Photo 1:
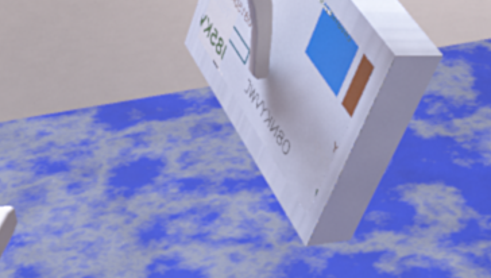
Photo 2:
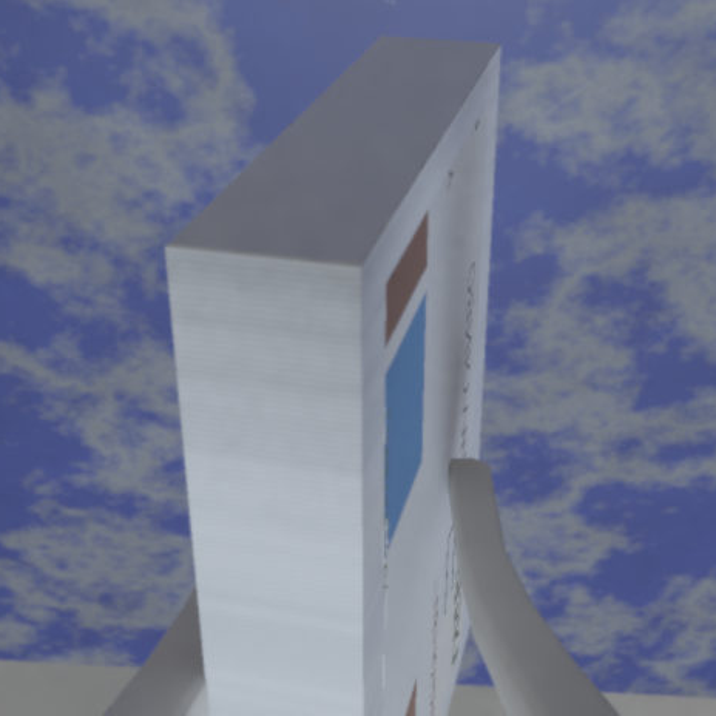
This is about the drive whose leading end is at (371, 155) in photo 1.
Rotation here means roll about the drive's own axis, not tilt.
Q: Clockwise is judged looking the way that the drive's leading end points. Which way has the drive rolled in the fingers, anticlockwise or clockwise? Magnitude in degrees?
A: Anticlockwise, 15°
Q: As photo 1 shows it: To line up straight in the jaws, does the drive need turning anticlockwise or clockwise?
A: Anticlockwise
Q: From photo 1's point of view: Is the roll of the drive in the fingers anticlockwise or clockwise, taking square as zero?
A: Clockwise
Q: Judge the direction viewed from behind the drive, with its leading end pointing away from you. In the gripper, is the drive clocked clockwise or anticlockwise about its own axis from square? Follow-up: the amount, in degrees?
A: Anticlockwise, 15°
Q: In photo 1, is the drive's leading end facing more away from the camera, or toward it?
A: Toward
